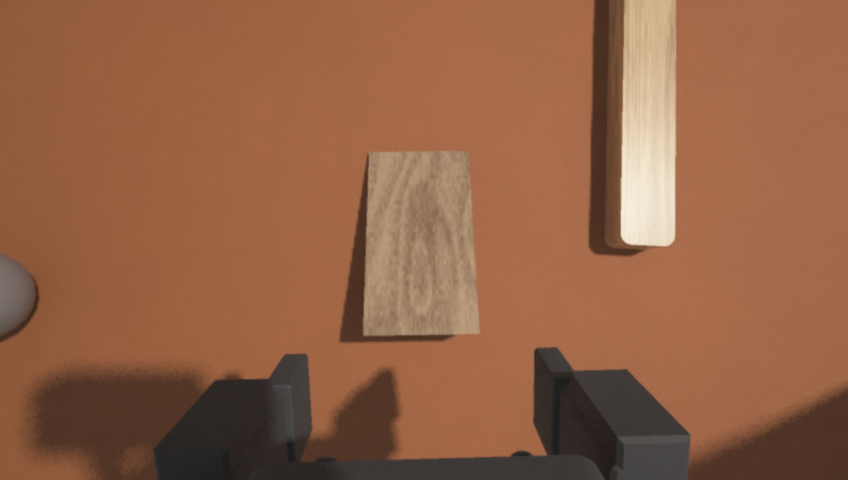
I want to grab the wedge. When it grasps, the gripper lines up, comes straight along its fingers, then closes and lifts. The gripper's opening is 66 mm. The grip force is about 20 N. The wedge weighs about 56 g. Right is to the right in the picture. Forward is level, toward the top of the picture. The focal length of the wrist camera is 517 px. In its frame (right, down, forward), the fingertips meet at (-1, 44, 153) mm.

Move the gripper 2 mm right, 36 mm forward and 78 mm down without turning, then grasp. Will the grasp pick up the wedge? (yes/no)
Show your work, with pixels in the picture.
Open fingertips: (352, 277) and (498, 274)
Their height above the table: 37 mm
Way in: clear.
Between the pads: nothing. They close 6 mm short of it.
Answer: no
